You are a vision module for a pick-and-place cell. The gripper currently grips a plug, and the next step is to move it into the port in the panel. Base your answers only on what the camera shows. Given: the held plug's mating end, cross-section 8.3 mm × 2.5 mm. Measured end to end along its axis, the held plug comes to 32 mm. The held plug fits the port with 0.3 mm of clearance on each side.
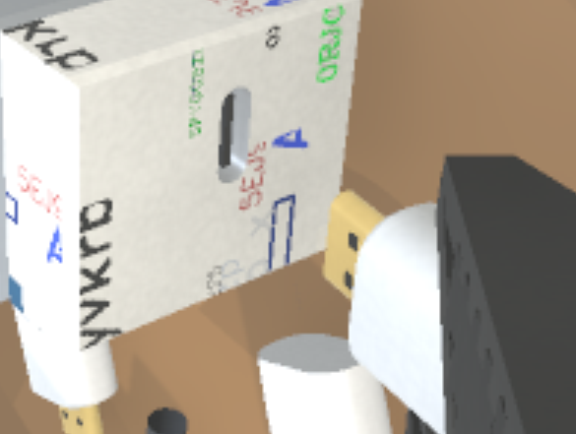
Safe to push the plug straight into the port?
Not yet. Swing the plug's tail end 4° up in the image and 3° away from the camera, pivoting on its tip. Shift the plug 1.8 mm up in the image and 2.3 mm toward the camera. Then slide it straight in.

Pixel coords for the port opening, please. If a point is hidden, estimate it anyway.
(234, 135)

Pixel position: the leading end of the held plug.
(337, 234)

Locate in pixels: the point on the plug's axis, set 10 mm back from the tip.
(420, 302)

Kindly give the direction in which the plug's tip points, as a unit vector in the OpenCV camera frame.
[-0.51, -0.53, 0.68]

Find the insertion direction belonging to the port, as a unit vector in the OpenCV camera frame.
[-0.58, -0.49, 0.65]

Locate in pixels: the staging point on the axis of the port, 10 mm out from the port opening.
(315, 190)

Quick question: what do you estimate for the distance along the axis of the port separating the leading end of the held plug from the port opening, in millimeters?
12.5 mm

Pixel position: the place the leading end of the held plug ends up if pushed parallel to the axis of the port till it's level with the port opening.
(237, 164)

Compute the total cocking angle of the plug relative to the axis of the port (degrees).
5°
